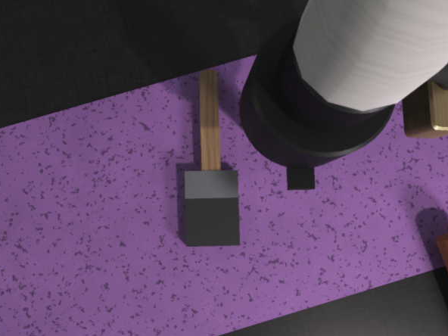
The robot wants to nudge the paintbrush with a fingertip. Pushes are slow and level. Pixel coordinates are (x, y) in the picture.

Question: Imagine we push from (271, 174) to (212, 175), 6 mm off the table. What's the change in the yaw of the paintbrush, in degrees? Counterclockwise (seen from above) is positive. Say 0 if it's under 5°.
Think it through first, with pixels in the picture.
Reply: In the picture, it goes mostly left.
The center of mass is at (210, 175).
The push's line passes through the center of mass.
Pushing left, through the center of mass, slides it with almost no turn.
Answer: 0
